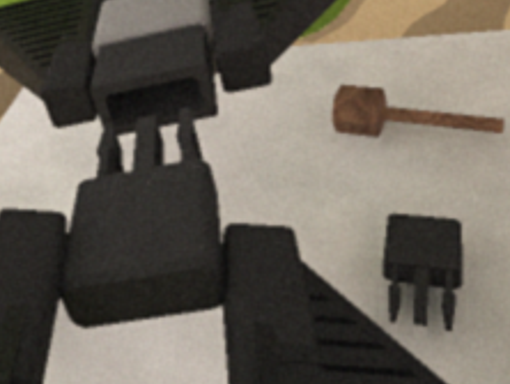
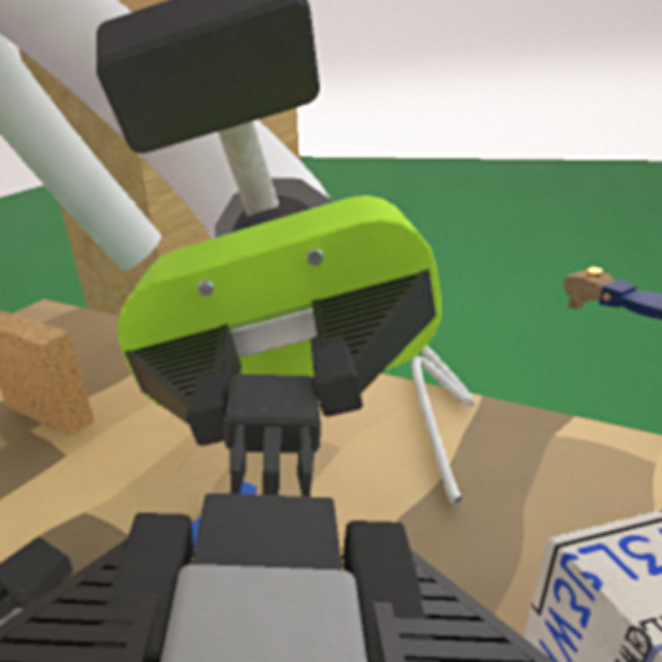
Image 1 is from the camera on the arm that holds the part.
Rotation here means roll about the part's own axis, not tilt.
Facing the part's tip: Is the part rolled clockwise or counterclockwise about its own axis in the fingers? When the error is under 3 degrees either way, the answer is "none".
clockwise

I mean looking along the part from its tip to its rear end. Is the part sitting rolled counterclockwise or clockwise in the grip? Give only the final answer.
clockwise

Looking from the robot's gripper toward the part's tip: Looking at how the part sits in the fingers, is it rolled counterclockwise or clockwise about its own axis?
counterclockwise
